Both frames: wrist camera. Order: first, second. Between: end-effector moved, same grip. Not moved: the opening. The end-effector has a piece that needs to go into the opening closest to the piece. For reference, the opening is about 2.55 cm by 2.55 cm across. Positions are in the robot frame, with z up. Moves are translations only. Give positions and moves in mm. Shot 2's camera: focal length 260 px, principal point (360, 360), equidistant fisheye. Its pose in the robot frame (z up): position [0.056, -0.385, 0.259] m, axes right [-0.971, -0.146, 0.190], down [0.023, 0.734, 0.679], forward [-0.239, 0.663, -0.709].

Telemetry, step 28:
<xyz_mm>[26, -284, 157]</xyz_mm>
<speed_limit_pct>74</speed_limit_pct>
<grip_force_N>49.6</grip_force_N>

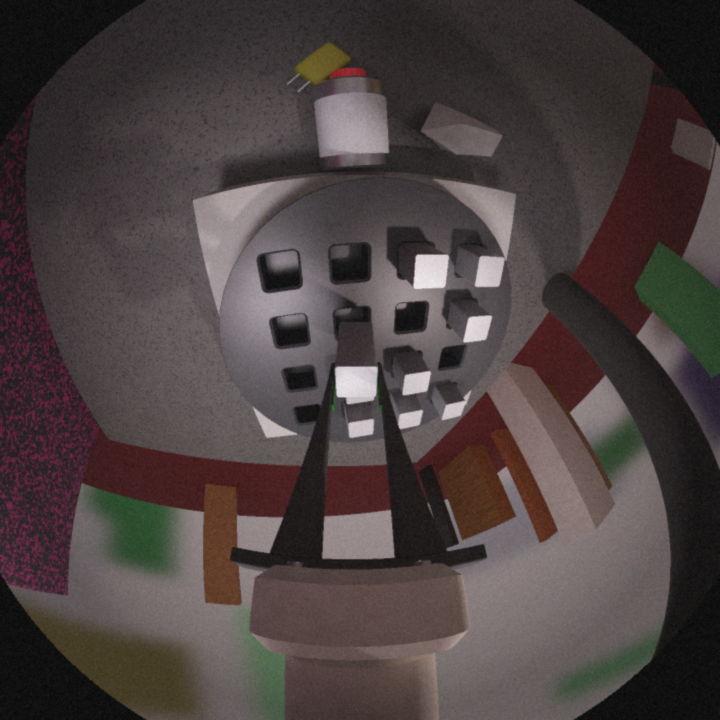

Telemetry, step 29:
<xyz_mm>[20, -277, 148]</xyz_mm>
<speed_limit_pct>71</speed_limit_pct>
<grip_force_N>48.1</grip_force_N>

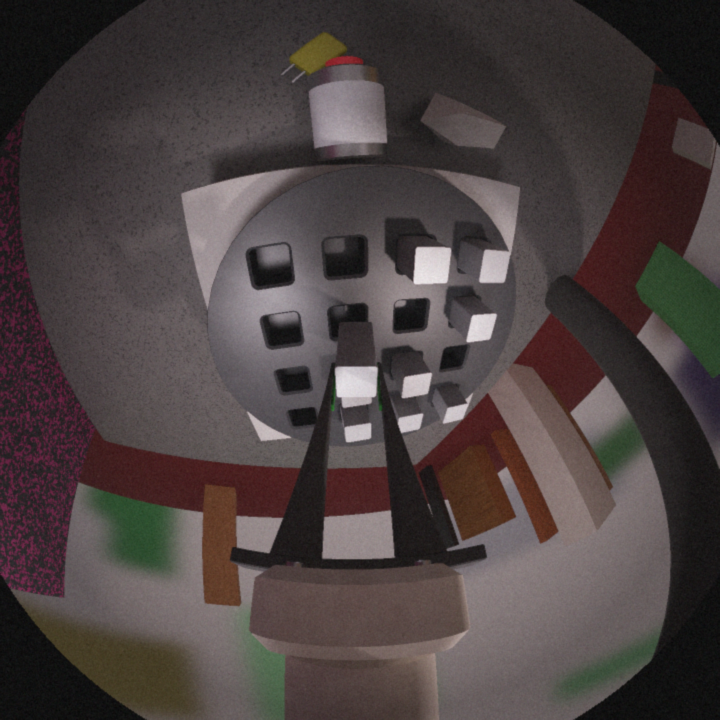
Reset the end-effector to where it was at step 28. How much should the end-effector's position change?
[6, -7, 9]
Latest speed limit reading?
71%
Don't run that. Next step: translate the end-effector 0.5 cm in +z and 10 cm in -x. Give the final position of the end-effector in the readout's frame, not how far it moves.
[-80, -277, 153]
